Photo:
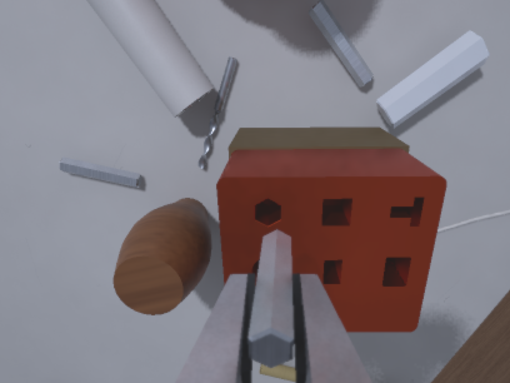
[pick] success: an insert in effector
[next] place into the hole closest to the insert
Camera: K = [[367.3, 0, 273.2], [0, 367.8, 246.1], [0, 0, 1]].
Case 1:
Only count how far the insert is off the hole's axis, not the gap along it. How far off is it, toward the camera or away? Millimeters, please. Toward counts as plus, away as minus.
+1 mm
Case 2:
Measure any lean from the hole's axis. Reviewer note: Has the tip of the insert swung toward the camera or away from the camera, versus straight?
The tip has swung 1.7° away from the camera.
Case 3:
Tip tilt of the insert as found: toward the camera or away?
As found, the tip is tilted 1.7° away from the camera.
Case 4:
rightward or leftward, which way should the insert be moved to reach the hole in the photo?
leftward
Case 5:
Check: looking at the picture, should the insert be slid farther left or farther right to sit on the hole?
Farther left
